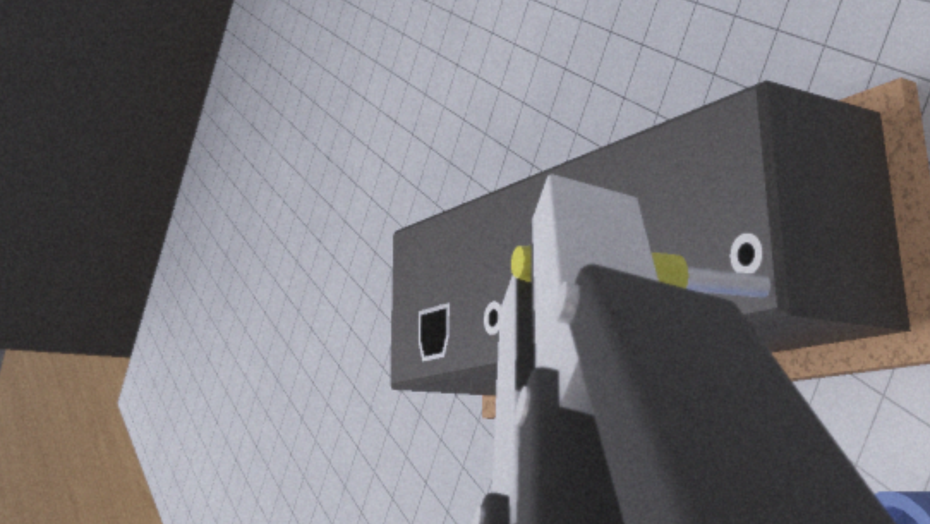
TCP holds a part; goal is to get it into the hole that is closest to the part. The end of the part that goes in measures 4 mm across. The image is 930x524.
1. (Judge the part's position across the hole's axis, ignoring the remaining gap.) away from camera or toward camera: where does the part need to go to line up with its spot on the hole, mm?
away from camera, 7.5 mm
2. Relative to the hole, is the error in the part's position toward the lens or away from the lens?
Toward the lens
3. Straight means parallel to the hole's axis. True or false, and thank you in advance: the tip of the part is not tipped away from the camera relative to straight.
True
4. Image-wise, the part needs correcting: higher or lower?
Higher
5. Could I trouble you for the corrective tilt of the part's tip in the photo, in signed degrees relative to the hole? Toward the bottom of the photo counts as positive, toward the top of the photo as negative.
+2°
